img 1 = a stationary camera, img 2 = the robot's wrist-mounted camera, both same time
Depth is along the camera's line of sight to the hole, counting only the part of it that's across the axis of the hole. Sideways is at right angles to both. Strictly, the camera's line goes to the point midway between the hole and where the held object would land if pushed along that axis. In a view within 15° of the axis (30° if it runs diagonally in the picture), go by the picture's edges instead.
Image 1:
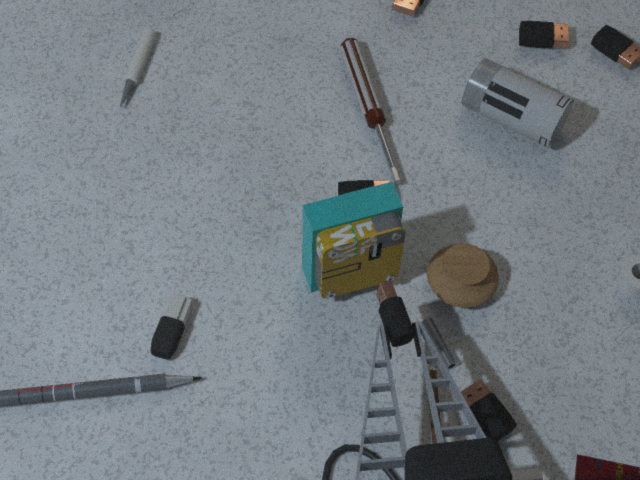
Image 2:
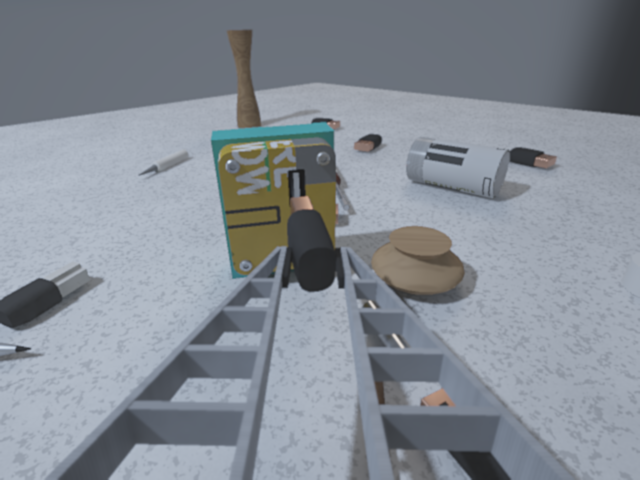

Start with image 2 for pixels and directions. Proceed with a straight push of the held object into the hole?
Not yet. Tilt the held object's back end 6° towards the camera, pivoting on its leading end. Shift the held object 3 mm right and 2 mm towards the camera. Then push it straight in.
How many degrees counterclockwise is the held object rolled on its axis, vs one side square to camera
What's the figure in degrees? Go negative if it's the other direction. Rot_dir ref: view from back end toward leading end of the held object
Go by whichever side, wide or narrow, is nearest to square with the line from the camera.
-15
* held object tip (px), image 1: x=383, y=287
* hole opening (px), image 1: x=375, y=251
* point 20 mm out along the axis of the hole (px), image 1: x=387, y=282
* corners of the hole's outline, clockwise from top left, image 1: x=369, y=245, x=382, y=242, x=380, y=257, x=368, y=261
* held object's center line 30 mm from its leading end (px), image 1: x=402, y=338
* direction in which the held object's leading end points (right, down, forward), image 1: [-0.31, -0.87, 0.40]
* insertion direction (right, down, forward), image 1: [-0.31, -0.82, 0.49]
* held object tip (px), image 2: x=299, y=216
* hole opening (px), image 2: x=297, y=188
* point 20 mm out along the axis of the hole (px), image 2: x=305, y=208
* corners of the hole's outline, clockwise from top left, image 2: x=287, y=170, x=305, y=168, x=306, y=206, x=289, y=208
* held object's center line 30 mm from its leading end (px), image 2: x=316, y=268
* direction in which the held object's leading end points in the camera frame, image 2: [-0.18, -0.56, 0.81]
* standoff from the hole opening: 20 mm
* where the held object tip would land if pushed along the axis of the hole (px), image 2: x=291, y=195
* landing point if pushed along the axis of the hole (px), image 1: x=370, y=255
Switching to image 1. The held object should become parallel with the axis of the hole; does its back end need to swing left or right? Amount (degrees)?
right, 2°
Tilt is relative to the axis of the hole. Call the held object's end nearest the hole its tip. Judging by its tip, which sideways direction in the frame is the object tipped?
Right
